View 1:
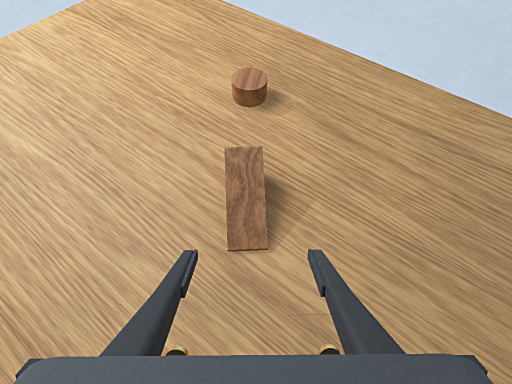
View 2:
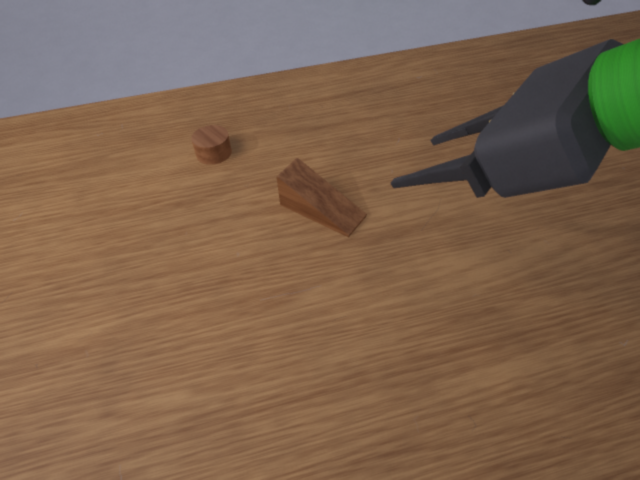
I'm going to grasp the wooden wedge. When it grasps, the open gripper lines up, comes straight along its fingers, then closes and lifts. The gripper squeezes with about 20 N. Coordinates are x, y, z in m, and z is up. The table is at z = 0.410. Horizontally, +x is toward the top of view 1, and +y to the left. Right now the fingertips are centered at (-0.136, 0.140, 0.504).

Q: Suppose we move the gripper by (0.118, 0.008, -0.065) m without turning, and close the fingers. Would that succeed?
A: Yes

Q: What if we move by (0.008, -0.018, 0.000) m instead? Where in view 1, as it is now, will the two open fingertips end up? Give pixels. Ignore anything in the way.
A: (237, 238) and (343, 238)

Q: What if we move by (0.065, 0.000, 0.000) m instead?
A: (209, 150) and (297, 150)

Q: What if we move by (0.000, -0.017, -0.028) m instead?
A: (237, 275) and (332, 274)

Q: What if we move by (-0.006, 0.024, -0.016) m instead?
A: (154, 277) and (257, 277)

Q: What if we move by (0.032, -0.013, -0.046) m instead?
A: (232, 236) and (312, 236)

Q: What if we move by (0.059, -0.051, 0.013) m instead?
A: (299, 143) and (394, 143)

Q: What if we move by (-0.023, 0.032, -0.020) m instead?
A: (133, 315) and (240, 314)

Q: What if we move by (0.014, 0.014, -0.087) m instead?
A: (196, 286) and (269, 285)
